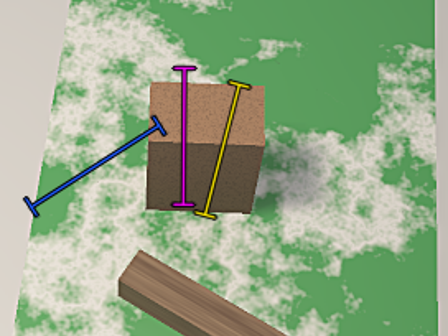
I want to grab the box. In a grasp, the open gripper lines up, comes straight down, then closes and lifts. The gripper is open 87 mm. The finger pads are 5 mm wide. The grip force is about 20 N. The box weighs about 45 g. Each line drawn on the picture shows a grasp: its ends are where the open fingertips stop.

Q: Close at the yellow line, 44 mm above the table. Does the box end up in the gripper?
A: Yes.
